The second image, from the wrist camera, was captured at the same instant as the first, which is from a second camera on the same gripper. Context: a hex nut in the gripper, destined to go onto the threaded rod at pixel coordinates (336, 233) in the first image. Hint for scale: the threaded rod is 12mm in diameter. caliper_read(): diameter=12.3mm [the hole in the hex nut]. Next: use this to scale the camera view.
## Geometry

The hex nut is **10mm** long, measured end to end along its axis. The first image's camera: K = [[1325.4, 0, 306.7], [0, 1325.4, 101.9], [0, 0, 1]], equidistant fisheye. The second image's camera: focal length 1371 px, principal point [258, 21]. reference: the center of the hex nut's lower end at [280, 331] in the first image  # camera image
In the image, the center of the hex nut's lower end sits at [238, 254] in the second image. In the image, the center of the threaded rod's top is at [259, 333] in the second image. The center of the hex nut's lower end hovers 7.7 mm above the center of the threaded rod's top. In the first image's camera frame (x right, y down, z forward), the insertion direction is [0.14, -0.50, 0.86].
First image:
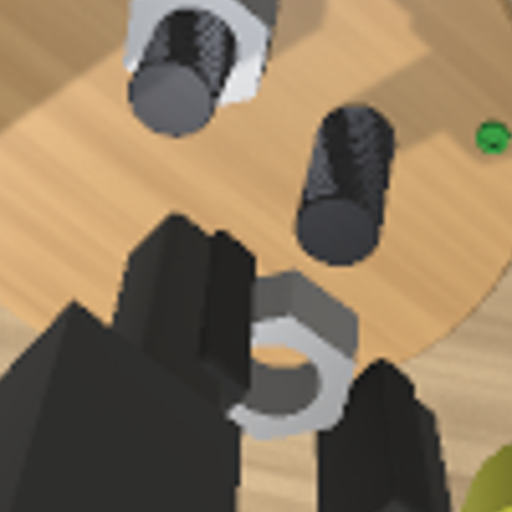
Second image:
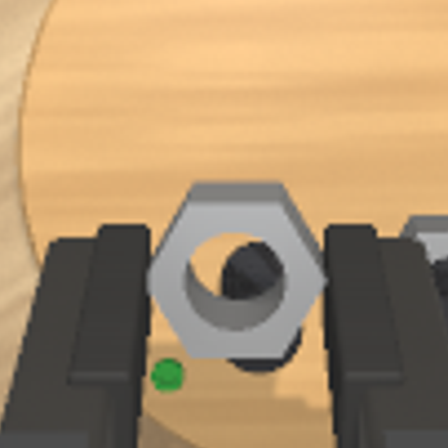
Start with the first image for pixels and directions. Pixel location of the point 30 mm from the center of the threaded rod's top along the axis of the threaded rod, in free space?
[305, 383]
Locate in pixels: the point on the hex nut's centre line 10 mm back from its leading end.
[273, 380]
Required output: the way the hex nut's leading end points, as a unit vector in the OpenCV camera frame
[0.08, -0.48, 0.87]
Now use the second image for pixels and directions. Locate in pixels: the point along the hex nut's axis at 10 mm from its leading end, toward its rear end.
[235, 281]
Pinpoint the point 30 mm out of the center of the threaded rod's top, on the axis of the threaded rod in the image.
[261, 421]
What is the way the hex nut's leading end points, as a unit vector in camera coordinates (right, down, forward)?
[0.03, -0.16, 0.99]
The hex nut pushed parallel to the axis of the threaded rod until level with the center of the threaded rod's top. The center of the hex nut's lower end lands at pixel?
[239, 238]
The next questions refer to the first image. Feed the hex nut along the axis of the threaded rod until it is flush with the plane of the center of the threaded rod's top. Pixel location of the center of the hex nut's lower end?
[289, 296]
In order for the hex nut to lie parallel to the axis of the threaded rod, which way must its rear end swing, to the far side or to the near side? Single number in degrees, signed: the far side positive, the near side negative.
2
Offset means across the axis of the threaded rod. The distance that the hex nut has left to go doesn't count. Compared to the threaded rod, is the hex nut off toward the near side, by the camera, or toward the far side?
Toward the far side, 12.5 mm.
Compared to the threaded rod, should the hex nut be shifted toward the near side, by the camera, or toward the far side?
Toward the near side, 12.5 mm.
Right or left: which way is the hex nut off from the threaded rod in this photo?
It's off to the left.
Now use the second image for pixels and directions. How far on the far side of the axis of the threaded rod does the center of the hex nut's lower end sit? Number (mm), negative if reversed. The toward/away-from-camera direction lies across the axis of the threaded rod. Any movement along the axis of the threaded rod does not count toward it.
-12.9
